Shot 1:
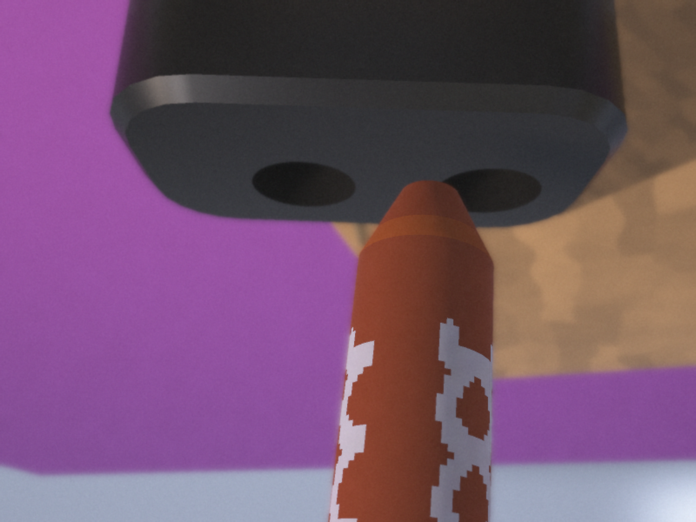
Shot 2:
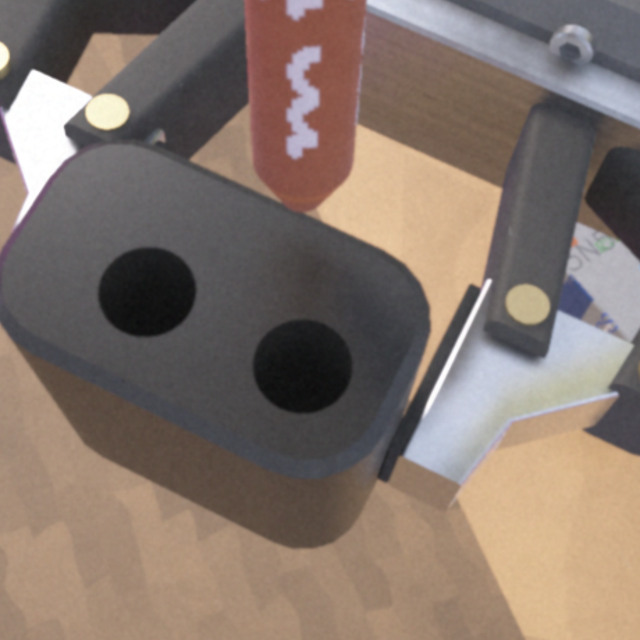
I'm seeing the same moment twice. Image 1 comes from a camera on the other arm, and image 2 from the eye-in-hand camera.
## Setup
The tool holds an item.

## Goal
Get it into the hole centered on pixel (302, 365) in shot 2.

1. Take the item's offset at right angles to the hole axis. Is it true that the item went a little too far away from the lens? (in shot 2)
Yes
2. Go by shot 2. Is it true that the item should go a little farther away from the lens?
No
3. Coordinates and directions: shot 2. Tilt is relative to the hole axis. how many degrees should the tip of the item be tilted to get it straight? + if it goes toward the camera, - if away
-9°
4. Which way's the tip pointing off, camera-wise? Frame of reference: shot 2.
Toward the camera.
